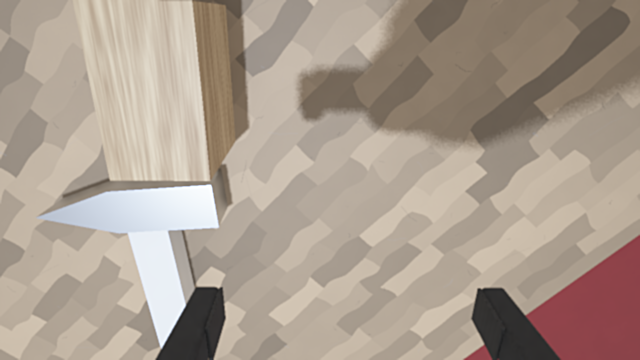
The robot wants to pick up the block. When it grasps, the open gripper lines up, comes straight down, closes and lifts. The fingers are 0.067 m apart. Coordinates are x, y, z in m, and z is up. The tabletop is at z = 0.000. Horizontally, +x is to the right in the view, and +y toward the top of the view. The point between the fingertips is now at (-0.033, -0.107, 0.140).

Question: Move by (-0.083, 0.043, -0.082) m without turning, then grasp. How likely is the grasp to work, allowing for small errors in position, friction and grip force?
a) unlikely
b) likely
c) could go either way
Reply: c

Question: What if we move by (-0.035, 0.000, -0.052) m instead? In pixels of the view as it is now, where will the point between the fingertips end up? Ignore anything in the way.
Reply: (250, 213)

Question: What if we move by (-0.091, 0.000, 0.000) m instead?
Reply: (6, 305)

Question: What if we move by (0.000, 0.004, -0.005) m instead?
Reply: (350, 280)

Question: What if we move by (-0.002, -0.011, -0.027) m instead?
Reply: (336, 274)

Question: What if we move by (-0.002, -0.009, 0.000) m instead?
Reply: (340, 328)

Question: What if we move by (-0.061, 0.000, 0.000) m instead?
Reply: (119, 304)

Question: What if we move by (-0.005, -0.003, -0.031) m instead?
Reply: (328, 248)

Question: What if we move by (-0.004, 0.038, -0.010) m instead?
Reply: (333, 158)
